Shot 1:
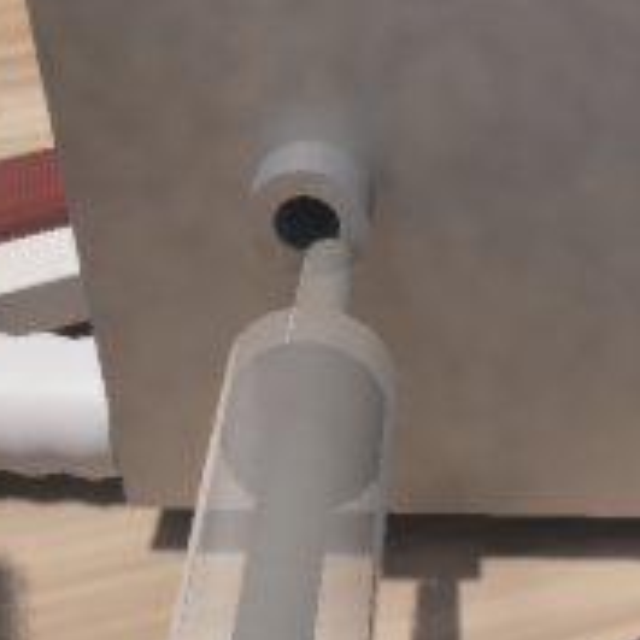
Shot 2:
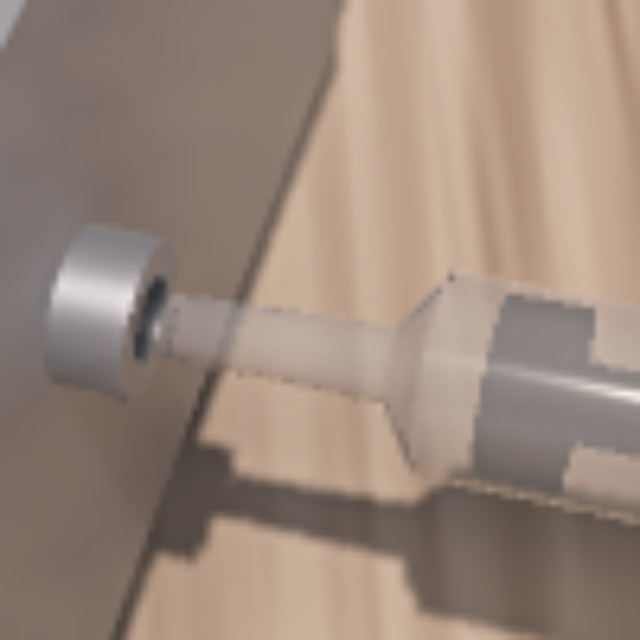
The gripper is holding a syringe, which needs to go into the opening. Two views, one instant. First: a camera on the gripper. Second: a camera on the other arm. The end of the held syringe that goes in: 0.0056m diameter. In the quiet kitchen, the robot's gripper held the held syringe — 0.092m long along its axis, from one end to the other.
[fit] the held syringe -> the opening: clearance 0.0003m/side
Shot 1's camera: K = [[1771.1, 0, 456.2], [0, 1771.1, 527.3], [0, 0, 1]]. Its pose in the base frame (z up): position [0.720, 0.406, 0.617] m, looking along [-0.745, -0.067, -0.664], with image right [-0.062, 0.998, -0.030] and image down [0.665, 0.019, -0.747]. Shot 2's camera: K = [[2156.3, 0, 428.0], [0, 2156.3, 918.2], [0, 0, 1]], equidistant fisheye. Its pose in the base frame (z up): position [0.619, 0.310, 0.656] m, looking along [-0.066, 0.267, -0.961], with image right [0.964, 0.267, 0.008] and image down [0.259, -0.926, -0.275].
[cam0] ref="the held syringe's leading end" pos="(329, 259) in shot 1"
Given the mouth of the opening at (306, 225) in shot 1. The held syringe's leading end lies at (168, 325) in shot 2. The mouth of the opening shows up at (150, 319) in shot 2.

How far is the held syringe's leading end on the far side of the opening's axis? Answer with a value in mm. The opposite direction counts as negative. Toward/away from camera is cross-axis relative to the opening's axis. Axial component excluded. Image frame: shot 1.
+3.0
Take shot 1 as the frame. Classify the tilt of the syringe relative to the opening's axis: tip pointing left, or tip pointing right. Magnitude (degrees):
left, 1.7 deg
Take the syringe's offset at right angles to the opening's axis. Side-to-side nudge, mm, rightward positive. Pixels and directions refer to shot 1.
-2.8 mm
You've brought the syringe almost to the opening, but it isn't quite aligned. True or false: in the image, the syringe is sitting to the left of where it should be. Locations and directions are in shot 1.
False
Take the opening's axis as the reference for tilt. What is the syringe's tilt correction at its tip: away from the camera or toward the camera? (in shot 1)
The tip needs 2.0° toward the camera.
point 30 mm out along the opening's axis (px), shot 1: (260, 426)
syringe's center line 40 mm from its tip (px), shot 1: (288, 535)
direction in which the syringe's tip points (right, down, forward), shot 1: [0.02, -0.65, 0.76]
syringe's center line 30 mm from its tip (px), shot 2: (586, 404)
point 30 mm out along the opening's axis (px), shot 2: (575, 420)
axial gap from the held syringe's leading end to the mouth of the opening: 0.3 mm
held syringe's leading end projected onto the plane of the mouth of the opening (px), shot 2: (164, 324)
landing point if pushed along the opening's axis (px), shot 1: (330, 258)
